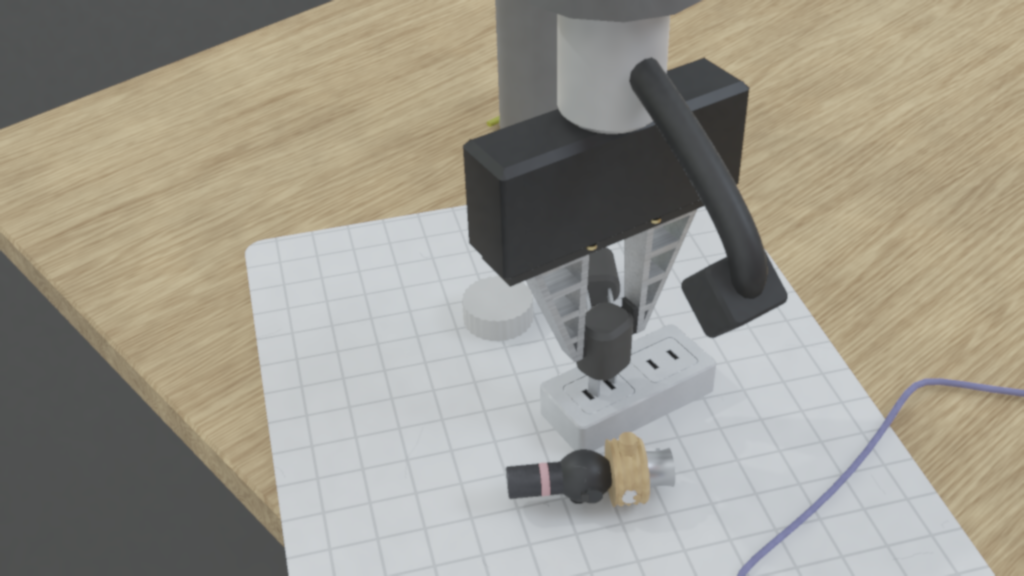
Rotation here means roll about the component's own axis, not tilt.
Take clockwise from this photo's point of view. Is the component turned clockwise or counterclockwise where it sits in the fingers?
counterclockwise
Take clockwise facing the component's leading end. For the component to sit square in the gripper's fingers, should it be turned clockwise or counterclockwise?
counterclockwise
